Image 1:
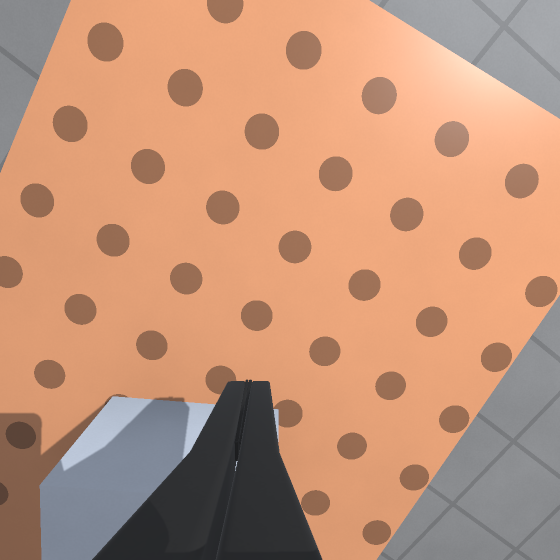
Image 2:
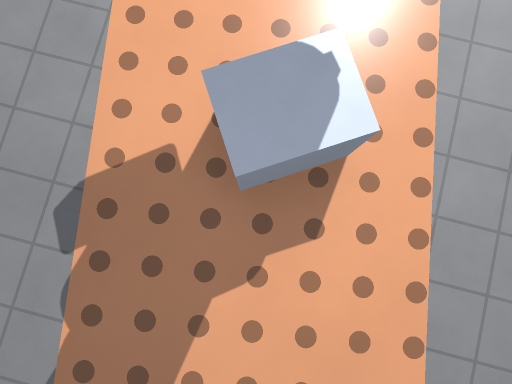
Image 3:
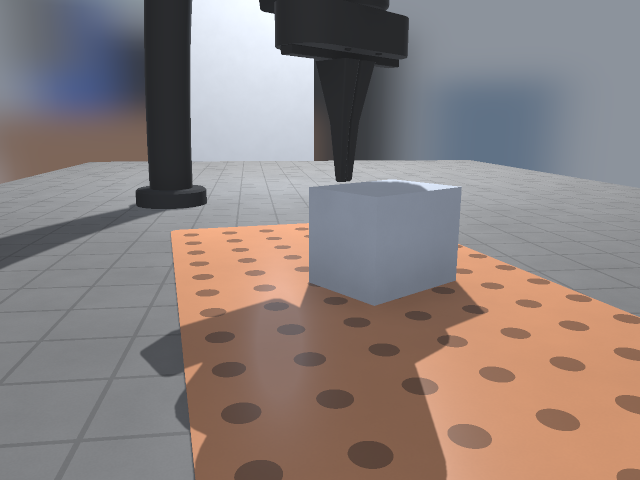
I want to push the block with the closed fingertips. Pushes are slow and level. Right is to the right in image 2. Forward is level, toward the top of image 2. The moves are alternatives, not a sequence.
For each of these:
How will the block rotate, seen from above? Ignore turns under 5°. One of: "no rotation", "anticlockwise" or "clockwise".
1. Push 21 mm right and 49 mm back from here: clockwise
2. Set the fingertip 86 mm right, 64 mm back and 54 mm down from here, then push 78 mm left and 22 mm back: clockwise
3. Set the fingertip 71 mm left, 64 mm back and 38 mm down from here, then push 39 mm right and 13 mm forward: clockwise
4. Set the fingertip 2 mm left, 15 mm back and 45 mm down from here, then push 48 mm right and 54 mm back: clockwise
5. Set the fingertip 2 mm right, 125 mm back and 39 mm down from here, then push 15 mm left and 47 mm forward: clockwise
